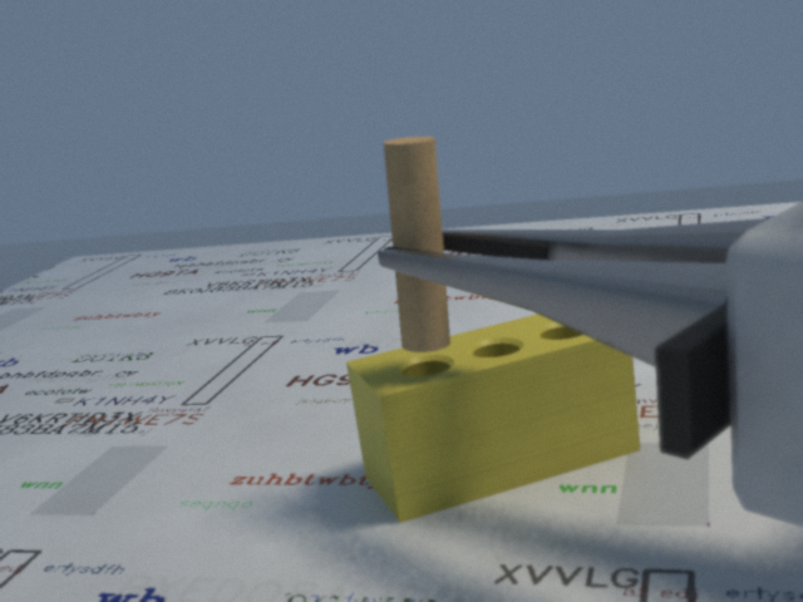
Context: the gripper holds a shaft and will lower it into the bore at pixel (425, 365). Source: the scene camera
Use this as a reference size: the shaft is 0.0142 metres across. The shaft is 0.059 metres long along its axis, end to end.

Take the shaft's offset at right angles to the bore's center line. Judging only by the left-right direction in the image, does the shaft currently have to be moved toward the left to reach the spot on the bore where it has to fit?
Yes
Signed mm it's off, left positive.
-1.0 mm
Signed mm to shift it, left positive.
1.0 mm
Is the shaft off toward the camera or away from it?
toward
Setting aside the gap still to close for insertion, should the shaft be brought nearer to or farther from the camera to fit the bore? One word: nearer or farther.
farther
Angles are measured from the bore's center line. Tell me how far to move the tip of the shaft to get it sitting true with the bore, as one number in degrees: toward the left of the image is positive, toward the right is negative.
-3°
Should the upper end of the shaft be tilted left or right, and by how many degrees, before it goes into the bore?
Left, 3 degrees
